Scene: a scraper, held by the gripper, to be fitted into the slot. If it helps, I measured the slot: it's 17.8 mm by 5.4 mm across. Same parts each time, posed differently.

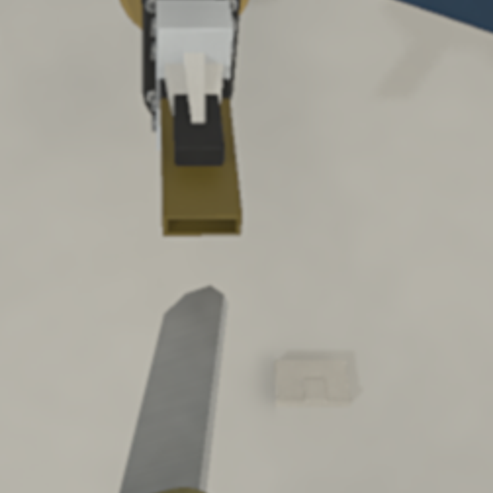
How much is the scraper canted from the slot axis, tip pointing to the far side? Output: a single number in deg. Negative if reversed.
24
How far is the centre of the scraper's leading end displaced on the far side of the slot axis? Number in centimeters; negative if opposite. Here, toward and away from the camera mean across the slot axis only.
-0.23
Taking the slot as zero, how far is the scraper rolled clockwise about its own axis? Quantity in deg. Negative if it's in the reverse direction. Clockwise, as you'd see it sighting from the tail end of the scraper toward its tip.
-26
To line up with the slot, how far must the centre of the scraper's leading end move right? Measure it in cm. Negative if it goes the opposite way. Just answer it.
0.17
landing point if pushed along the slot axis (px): [195, 220]
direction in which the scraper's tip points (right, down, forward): [0.12, -0.41, 0.90]
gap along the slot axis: 2.22 cm

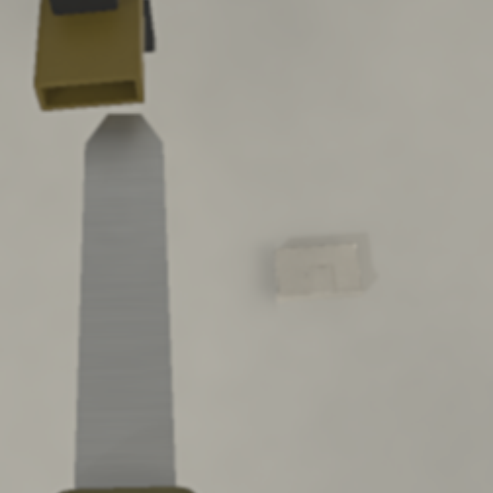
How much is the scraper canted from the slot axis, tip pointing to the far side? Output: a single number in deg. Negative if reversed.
0
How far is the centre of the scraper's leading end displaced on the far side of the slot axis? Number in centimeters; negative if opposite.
0.58
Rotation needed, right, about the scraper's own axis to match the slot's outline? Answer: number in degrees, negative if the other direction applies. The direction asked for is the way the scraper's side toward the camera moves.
-6
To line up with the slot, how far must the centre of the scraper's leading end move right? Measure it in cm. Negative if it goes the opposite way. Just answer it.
-0.66
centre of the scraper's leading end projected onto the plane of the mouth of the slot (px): [124, 114]
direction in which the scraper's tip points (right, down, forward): [-0.03, -0.83, 0.56]
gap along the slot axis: 0.02 cm

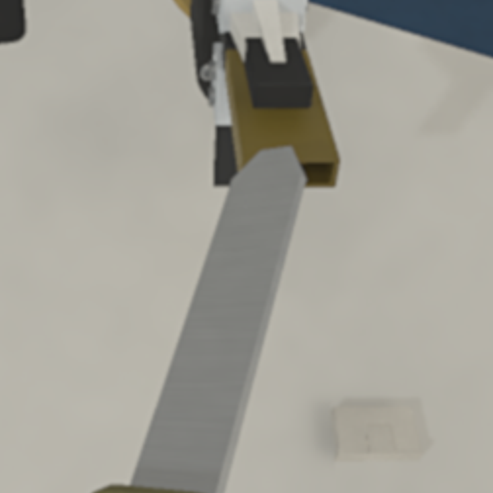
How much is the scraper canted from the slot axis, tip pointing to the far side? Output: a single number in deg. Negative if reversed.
-6
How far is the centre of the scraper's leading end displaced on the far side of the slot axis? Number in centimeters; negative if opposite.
-0.89
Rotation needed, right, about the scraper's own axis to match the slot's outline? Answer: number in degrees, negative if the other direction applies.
27
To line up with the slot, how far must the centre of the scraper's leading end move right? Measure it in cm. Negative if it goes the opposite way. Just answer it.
0.16
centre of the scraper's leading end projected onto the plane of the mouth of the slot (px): [275, 141]
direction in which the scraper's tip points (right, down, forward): [0.29, -0.75, 0.59]
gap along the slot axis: 0.32 cm

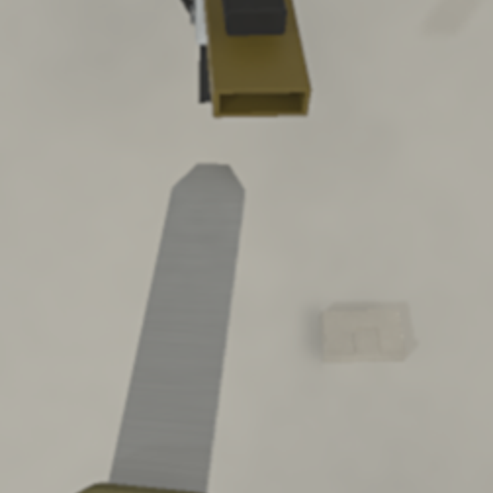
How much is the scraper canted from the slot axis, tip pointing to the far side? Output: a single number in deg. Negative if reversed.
3
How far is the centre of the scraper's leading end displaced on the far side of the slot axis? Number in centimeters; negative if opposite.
0.61
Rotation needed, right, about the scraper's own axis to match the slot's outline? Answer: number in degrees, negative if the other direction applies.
6
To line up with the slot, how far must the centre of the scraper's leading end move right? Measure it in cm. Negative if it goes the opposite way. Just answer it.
1.14
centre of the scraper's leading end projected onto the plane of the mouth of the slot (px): [210, 131]
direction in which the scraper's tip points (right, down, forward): [0.15, -0.73, 0.67]
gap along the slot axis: 1.07 cm
